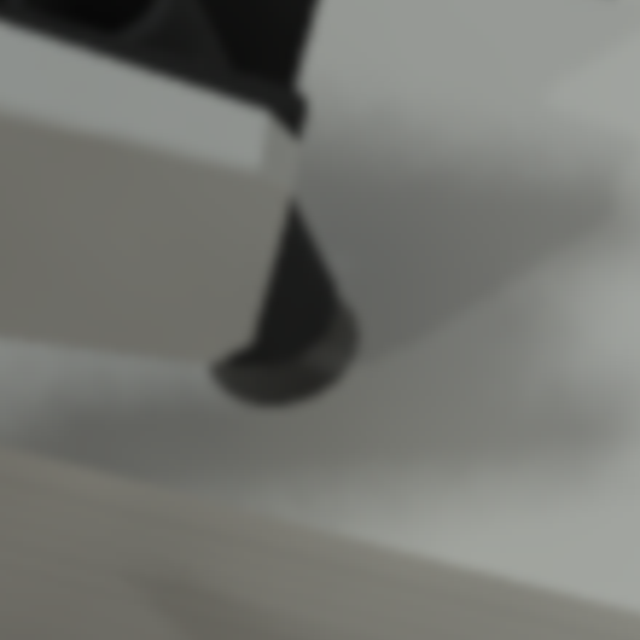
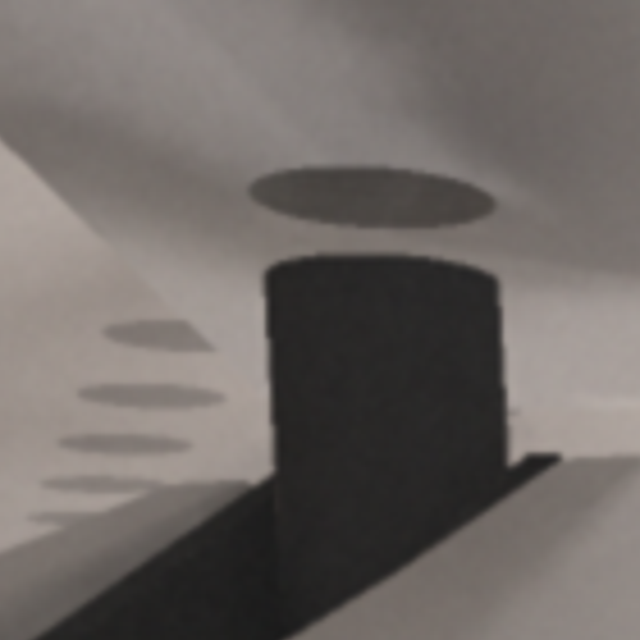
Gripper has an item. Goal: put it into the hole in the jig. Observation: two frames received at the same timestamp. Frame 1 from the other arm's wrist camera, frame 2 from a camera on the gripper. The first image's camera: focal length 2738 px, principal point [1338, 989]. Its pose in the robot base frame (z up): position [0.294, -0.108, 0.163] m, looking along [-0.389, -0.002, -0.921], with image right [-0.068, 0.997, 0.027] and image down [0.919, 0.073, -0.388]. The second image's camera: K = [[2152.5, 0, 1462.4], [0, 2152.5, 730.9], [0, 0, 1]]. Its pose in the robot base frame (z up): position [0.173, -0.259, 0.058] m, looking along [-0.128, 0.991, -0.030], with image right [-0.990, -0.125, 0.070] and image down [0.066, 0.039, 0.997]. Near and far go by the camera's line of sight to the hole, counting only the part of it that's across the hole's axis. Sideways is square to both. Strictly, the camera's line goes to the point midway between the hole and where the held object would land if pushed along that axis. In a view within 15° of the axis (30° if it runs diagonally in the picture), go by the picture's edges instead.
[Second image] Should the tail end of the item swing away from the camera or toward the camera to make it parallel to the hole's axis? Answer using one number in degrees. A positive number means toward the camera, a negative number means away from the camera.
0

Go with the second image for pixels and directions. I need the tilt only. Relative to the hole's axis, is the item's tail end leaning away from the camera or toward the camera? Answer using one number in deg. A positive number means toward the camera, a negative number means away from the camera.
0

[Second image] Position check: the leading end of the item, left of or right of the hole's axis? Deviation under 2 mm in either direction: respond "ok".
ok
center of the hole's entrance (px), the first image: [282, 343]
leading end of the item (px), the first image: [264, 306]
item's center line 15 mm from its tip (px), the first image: [166, 125]
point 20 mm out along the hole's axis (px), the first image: [152, 104]
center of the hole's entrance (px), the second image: [375, 199]
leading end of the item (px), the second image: [384, 280]
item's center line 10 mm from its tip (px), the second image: [398, 534]
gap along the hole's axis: 3.2 mm
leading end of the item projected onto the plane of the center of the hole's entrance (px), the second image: [379, 198]
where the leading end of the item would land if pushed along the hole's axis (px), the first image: [282, 340]

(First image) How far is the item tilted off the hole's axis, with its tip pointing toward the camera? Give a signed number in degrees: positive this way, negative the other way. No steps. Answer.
0
